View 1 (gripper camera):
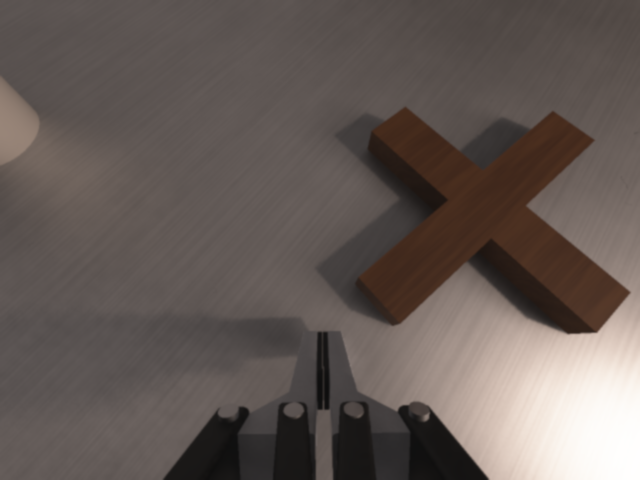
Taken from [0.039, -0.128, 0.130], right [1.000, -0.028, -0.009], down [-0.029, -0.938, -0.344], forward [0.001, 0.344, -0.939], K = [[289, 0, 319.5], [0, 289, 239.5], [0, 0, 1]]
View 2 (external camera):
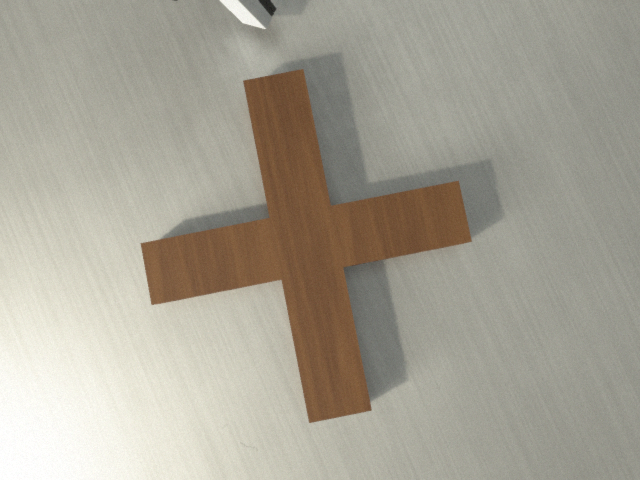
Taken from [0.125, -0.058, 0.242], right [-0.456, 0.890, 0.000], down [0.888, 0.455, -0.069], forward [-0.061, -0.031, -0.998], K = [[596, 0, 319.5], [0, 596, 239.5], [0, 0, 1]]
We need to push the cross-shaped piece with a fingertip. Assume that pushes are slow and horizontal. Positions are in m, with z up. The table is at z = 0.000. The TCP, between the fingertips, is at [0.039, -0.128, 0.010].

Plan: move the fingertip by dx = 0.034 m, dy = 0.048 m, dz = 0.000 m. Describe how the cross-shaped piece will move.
It slides, and turns clockwise by about 15° (seen from above).

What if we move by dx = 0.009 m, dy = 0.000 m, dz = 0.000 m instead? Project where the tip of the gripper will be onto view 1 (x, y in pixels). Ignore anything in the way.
[346, 346]
